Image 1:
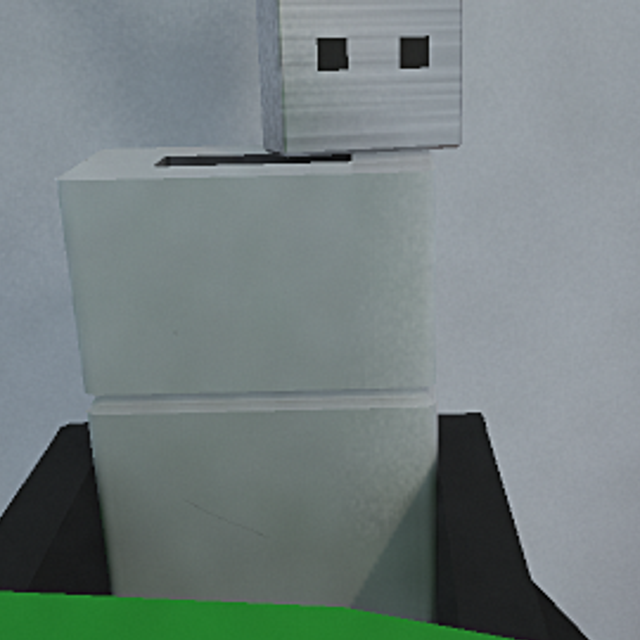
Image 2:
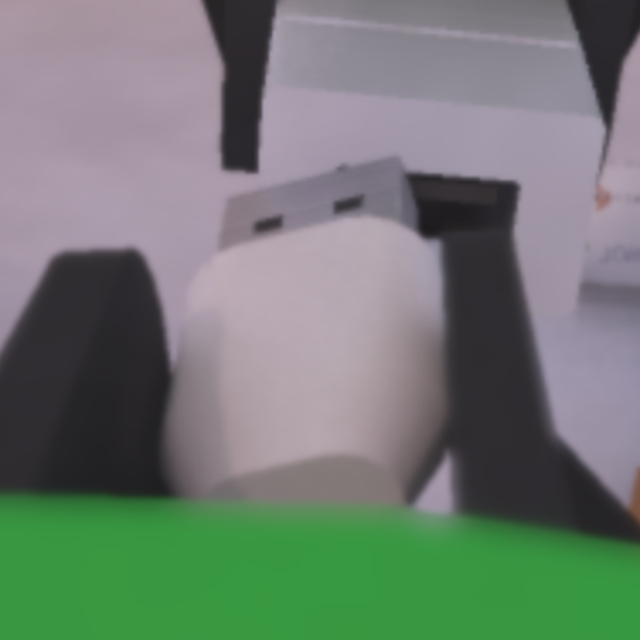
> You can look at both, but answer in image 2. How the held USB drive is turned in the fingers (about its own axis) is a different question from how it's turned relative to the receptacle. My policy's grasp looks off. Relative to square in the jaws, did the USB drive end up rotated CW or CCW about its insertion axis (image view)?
CCW
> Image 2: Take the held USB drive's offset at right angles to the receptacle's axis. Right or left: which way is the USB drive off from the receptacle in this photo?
It's off to the left.
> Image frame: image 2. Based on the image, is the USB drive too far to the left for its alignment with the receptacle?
Yes
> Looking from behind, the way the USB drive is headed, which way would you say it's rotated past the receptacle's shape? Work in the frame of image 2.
Counterclockwise.
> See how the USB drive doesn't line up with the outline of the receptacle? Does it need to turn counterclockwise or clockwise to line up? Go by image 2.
clockwise
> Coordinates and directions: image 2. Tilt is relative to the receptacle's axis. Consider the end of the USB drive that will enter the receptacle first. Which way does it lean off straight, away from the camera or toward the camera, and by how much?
Toward the camera, 2°
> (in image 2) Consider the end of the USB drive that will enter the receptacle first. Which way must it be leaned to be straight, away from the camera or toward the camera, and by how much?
Away from the camera, 2°
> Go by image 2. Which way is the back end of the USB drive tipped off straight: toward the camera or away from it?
The back end is tipped away from the camera.
